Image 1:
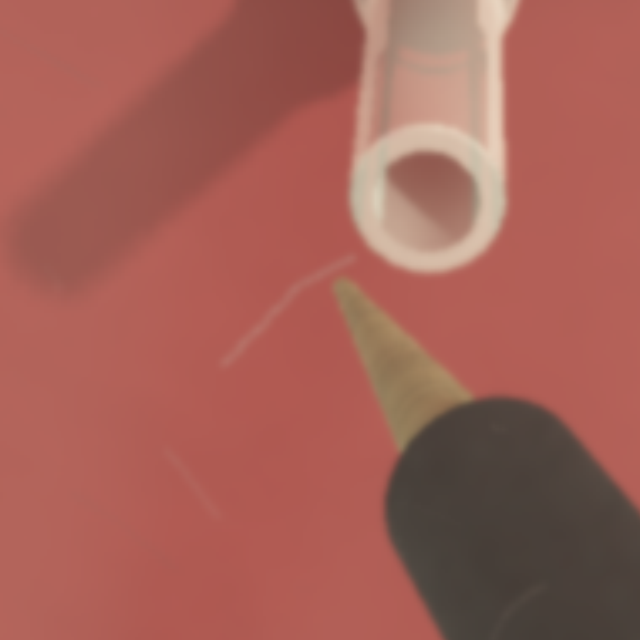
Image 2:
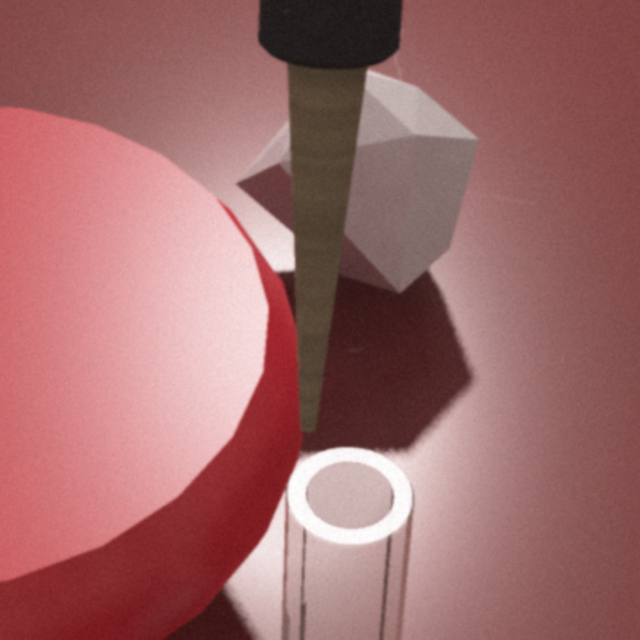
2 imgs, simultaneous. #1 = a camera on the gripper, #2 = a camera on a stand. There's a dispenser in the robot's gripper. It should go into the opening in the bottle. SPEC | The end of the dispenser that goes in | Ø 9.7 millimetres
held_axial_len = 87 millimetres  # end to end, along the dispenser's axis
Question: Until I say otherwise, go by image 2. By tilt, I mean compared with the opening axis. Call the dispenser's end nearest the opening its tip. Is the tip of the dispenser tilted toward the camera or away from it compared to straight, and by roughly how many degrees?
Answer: Toward the camera, 20°
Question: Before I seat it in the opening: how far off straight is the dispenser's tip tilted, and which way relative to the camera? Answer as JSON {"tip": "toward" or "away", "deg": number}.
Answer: {"tip": "toward", "deg": 20}
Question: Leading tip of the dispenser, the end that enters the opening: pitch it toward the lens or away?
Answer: Away
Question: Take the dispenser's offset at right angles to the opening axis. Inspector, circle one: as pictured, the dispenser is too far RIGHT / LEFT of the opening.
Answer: Left
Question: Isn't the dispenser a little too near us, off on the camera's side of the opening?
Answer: Yes
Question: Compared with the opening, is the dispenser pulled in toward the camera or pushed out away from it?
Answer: Pulled in
